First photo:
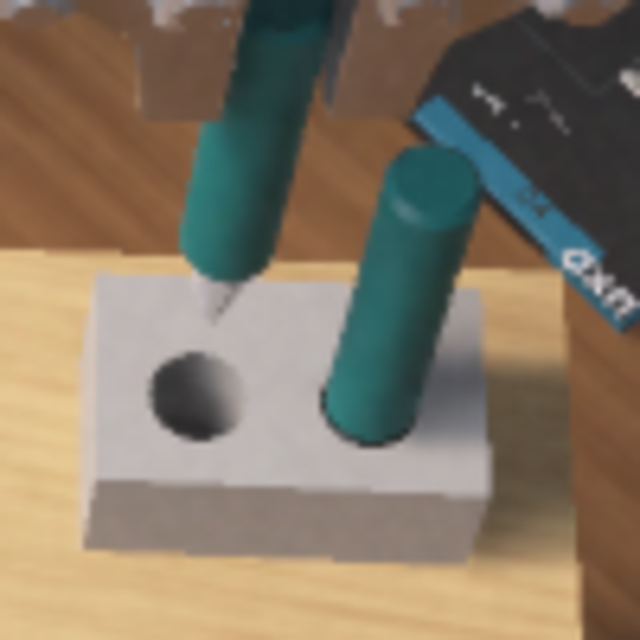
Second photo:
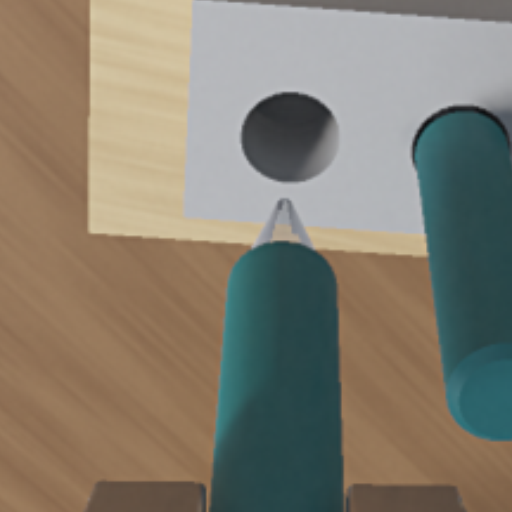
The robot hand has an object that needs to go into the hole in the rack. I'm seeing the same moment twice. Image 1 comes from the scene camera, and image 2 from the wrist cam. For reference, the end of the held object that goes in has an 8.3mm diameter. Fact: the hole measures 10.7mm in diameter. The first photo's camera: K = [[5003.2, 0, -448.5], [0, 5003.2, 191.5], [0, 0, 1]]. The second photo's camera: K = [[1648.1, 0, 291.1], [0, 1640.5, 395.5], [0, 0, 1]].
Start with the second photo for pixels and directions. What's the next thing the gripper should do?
It's lined up and straight, so guide it straight in.
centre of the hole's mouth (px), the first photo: (198, 396)
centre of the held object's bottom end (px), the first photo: (210, 317)
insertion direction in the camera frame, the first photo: [0.01, 0.49, 0.87]
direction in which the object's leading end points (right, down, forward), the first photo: [0.01, 0.49, 0.87]
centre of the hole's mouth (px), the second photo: (290, 138)
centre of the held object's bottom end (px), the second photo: (284, 205)
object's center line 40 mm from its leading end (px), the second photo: (278, 437)
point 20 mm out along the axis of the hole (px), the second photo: (288, 224)
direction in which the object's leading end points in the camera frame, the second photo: [0.01, -0.55, 0.83]
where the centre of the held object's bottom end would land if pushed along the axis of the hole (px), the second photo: (286, 133)
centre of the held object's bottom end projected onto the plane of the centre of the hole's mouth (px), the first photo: (193, 392)
